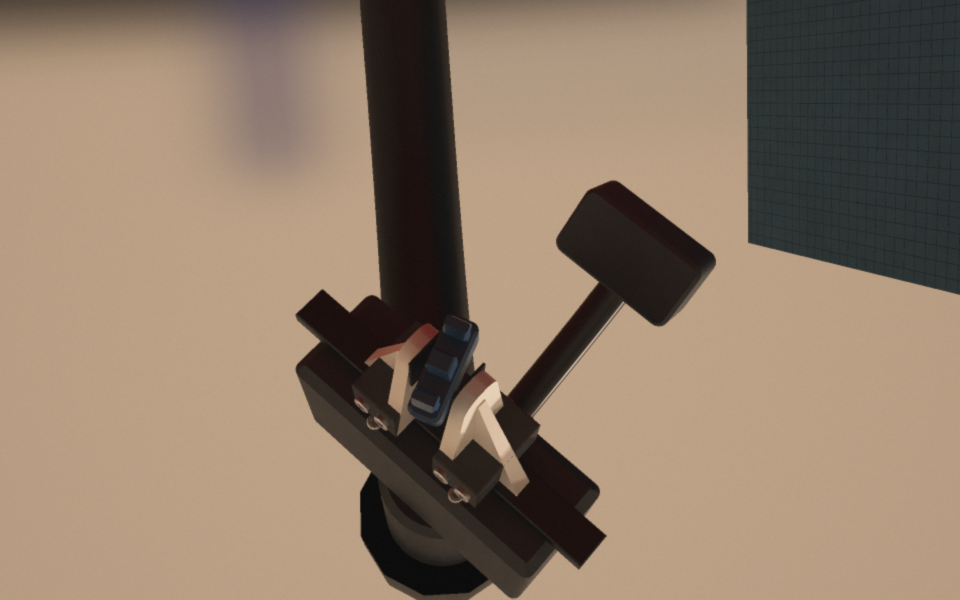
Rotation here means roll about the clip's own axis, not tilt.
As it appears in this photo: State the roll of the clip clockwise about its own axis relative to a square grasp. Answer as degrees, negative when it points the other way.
-17.4
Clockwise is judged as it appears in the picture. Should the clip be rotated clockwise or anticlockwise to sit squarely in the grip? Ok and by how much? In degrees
clockwise, 17.4°
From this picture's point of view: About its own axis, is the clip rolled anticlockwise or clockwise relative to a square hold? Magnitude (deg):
anticlockwise, 17.4°
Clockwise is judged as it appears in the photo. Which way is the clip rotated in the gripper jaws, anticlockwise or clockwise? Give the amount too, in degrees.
anticlockwise, 17.4°
